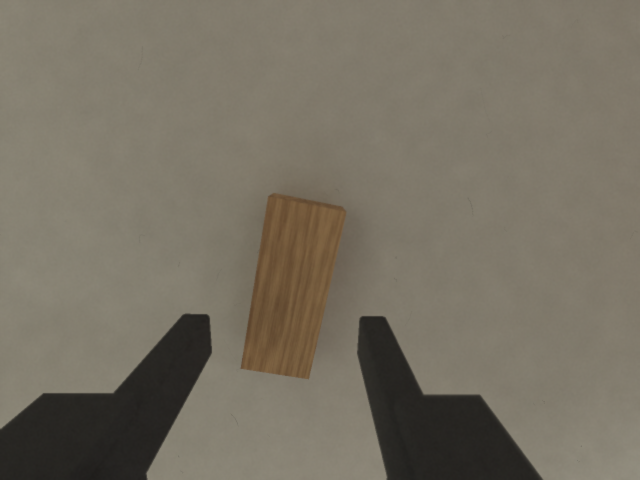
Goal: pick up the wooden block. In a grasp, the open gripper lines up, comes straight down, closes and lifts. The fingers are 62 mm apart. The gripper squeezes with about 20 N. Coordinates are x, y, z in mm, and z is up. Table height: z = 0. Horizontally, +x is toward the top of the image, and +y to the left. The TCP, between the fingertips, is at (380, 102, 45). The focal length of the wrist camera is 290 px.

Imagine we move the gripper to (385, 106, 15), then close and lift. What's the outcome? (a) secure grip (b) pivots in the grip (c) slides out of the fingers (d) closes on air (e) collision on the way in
a

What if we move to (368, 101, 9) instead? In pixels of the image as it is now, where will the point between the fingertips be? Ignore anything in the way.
(292, 317)

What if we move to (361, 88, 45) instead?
(316, 371)

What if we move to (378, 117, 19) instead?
(260, 308)
